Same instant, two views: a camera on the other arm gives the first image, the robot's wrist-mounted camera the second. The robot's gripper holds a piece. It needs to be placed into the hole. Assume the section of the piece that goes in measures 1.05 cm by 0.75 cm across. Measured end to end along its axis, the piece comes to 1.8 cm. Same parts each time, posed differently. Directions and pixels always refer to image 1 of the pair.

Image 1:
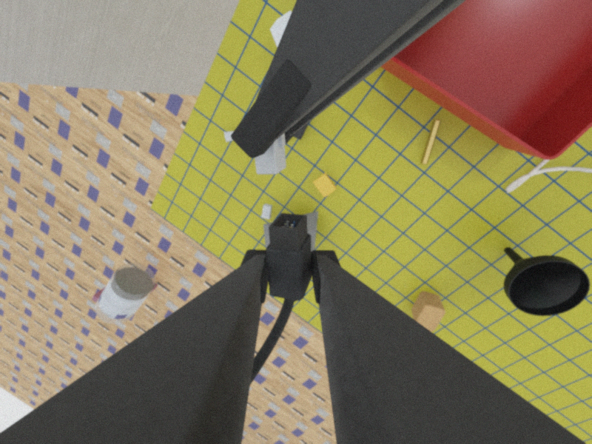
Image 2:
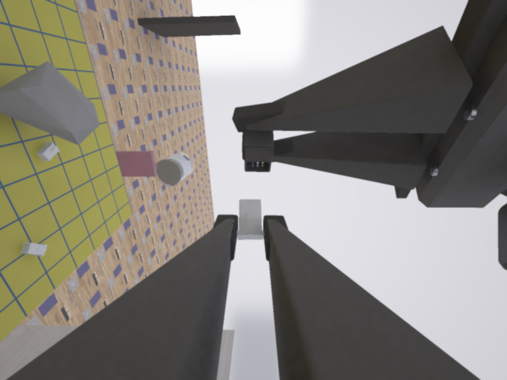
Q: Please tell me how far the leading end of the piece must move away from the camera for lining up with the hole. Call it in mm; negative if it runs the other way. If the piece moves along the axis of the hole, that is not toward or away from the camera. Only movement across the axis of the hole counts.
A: -5.6

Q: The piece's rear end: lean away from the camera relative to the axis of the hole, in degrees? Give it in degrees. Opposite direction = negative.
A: -1

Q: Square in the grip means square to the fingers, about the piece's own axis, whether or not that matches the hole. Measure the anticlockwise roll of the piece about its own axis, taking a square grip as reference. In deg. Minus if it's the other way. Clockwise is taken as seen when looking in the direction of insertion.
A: 0

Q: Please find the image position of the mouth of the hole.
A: (288, 220)

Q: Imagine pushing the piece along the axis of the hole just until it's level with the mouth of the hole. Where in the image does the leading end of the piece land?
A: (274, 215)

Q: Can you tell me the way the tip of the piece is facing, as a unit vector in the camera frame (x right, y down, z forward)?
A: [0.07, 0.91, 0.41]

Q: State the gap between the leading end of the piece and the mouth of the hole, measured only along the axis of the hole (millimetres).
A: 16.9 mm

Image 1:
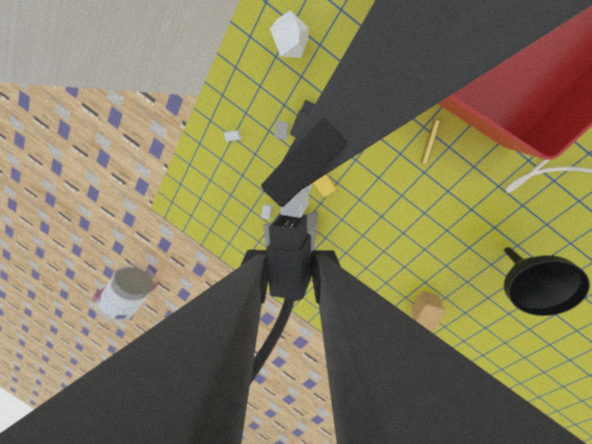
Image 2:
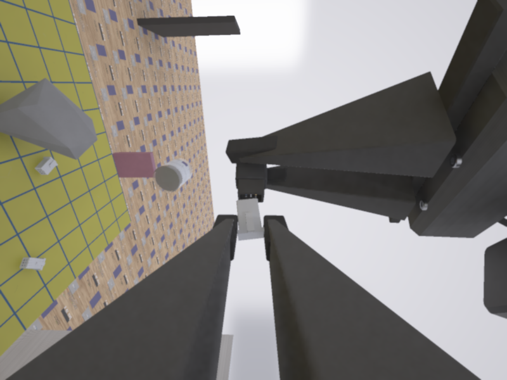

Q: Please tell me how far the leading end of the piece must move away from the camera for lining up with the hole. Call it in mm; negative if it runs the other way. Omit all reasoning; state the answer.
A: -1.3

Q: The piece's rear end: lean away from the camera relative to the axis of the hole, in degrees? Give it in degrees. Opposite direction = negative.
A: -9

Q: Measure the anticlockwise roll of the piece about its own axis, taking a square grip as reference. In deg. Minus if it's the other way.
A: 0

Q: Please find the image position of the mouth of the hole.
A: (288, 220)

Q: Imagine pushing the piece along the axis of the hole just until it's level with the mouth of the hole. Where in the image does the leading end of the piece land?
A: (295, 218)

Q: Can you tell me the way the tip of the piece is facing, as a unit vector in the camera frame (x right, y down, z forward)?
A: [-0.02, 0.85, 0.53]

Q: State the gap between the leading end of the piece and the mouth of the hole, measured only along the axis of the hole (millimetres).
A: 3.6 mm

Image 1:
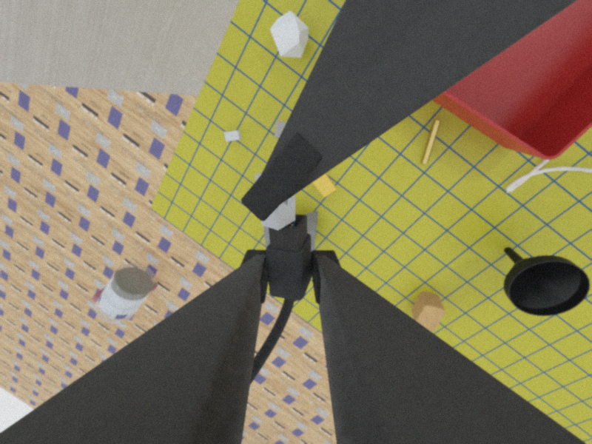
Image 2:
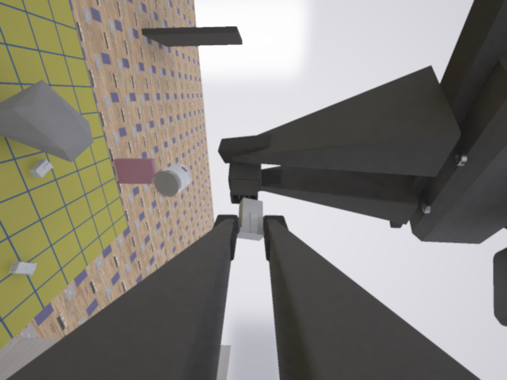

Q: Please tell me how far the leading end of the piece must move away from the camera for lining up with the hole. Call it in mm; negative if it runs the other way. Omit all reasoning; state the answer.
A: 2.3

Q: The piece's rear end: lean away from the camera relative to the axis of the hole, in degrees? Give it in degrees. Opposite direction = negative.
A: 0

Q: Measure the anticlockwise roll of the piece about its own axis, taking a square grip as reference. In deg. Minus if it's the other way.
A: -18

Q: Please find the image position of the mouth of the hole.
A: (288, 220)

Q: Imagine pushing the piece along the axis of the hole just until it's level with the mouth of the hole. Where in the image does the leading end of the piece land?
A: (278, 223)

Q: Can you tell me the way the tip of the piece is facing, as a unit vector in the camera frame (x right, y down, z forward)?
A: [0.01, 0.91, 0.40]

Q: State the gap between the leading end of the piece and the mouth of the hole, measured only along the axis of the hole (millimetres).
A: 0.2 mm

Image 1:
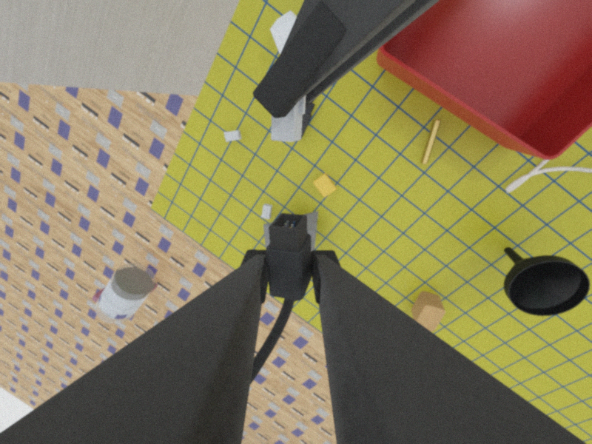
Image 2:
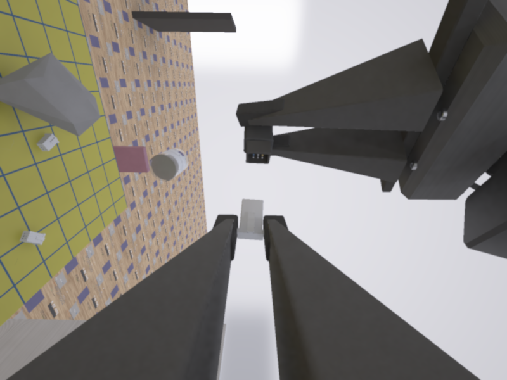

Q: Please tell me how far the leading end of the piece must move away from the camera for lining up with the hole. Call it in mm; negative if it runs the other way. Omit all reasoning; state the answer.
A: -2.6

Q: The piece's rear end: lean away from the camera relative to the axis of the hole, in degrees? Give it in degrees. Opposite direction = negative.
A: 2

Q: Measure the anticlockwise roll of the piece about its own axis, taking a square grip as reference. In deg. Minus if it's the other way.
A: 0

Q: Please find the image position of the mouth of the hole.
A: (288, 220)

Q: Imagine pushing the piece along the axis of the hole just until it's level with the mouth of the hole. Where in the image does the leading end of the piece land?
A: (289, 217)

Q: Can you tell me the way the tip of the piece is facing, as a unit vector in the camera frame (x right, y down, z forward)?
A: [-0.05, 0.93, 0.36]

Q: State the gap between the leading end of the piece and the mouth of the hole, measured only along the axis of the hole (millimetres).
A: 27.4 mm

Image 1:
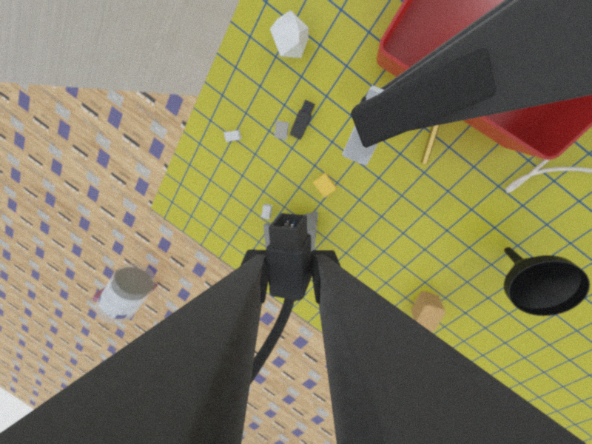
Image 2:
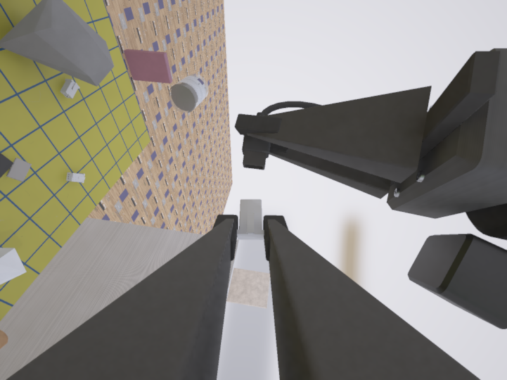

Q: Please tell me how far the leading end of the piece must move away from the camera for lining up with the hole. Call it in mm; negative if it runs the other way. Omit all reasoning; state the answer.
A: 6.3

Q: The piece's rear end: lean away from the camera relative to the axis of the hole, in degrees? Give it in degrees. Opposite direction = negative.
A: -11

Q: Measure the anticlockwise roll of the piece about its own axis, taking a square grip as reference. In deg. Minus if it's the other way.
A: 0

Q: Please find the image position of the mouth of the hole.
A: (288, 220)

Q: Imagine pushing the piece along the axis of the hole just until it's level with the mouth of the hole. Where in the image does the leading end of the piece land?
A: (351, 228)

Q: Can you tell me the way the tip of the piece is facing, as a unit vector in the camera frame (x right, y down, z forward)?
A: [-0.30, 0.77, 0.57]

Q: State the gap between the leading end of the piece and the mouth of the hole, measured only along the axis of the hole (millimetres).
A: 23.6 mm
